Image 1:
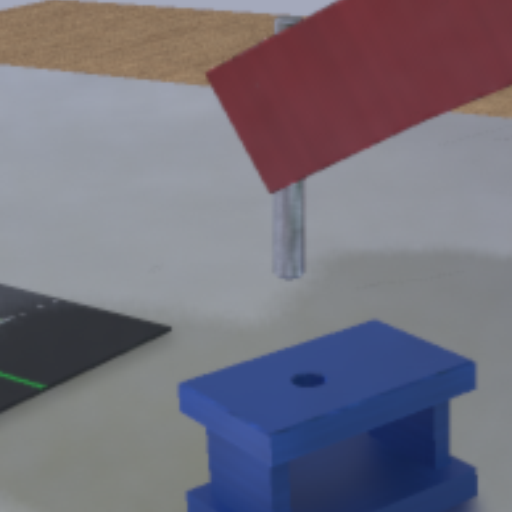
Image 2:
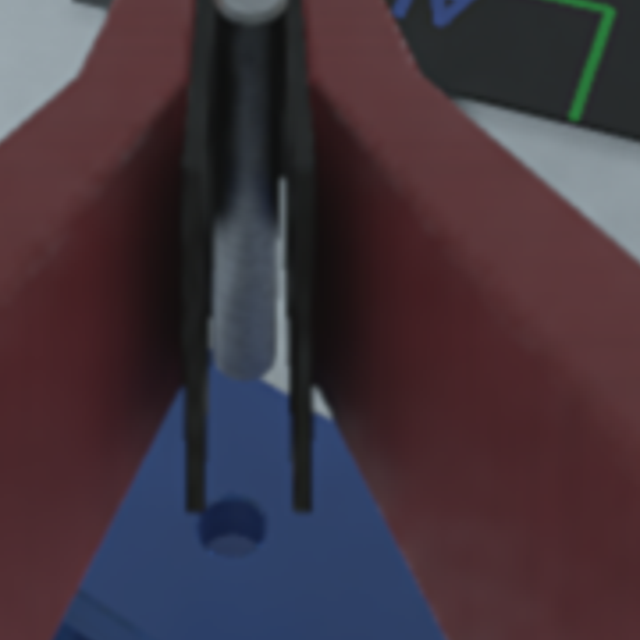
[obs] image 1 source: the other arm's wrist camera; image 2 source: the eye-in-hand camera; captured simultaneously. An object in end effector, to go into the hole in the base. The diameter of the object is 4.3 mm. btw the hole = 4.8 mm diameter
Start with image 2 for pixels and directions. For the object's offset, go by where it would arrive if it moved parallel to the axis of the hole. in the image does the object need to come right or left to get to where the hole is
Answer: left
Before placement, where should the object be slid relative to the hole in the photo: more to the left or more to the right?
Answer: It should be slid more to the left.
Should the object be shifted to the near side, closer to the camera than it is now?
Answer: Yes
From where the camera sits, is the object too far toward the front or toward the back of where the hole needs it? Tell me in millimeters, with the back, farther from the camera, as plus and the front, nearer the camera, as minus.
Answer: +2.5 mm
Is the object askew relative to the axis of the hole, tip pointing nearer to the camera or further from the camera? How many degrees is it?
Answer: Further, 3°
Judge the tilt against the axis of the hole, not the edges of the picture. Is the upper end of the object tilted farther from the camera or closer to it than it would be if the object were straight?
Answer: closer
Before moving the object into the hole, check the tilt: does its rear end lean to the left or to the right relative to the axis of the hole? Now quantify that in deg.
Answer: 0°
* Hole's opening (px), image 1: [309, 379]
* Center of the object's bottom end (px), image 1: [289, 275]
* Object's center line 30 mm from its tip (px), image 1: [290, 59]
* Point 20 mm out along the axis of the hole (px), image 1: [302, 242]
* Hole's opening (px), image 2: [231, 524]
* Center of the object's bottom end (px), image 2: [245, 358]
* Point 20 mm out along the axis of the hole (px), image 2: [230, 338]
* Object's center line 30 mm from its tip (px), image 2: [250, 55]
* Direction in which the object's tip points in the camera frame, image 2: [-0.01, 0.79, 0.62]
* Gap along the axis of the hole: 14.9 mm
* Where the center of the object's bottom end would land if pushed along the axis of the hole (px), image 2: [244, 494]
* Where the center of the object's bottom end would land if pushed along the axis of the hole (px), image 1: [294, 375]
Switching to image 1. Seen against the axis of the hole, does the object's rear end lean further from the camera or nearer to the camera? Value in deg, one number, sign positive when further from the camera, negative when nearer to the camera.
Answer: -1
